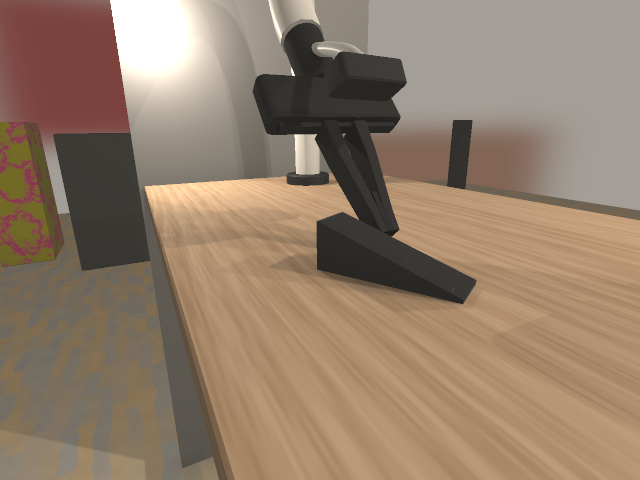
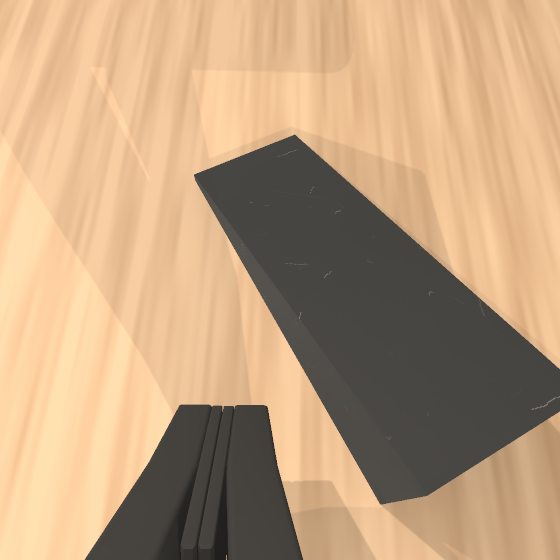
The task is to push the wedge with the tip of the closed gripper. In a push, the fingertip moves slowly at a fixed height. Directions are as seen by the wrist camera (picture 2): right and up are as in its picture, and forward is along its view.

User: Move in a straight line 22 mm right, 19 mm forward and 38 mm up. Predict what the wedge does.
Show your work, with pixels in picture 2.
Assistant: The push goes from [223, 446] to [311, 284].
In picture 2, it goes mostly up.
The center of mass is at [367, 318].
The push's line passes left of the center of mass.
Pushing up, left of the center of mass, turns it clockwise.
Answer: It slides, and turns clockwise by about 20° (seen from above).
